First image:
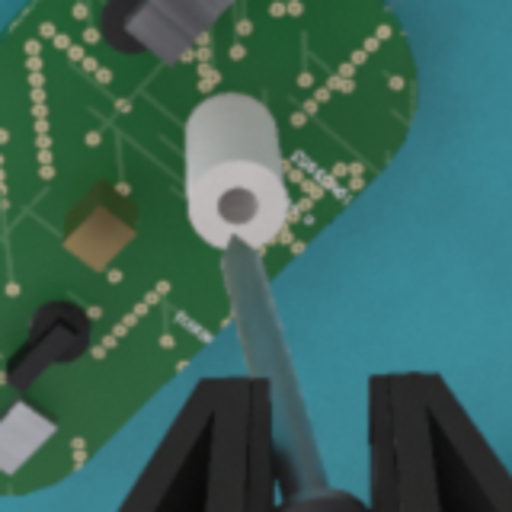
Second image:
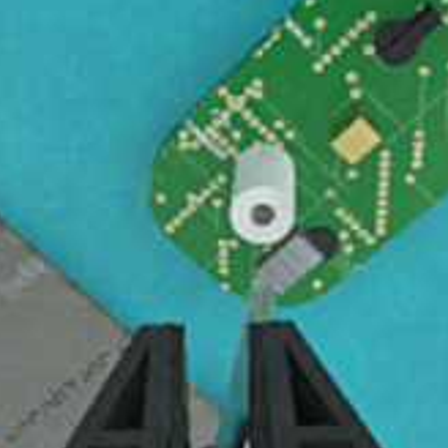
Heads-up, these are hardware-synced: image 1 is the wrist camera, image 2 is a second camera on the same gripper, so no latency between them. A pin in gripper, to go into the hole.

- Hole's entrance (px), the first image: (238, 206)
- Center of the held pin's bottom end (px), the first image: (233, 235)
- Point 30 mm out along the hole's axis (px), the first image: (256, 392)
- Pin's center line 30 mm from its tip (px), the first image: (292, 446)
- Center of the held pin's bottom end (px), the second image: (266, 276)
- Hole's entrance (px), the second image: (262, 215)
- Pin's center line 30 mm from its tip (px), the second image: (236, 415)
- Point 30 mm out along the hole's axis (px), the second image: (256, 333)
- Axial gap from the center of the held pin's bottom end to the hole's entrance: 1.1 cm
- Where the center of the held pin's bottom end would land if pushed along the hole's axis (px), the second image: (267, 235)
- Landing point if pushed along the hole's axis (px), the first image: (227, 173)
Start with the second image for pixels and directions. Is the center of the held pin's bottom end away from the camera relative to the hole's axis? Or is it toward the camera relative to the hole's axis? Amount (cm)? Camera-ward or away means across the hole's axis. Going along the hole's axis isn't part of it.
Away, 0.3 cm
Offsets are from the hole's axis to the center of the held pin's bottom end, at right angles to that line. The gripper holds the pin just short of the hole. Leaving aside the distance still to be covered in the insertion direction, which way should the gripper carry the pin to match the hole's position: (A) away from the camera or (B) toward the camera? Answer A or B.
B
